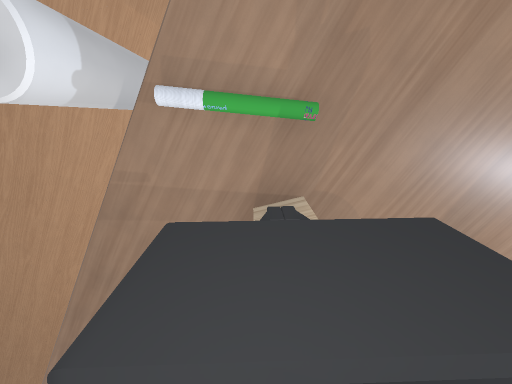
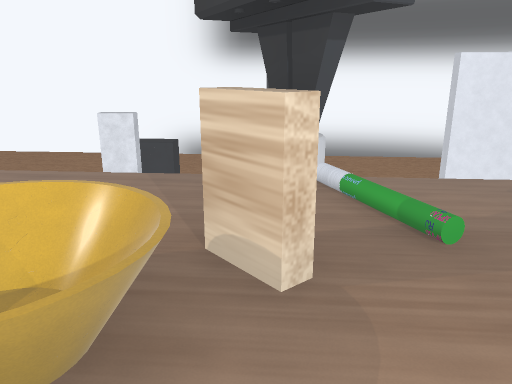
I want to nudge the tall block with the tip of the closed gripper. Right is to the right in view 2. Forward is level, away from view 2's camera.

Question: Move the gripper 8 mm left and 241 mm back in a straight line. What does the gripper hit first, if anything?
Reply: The tall block
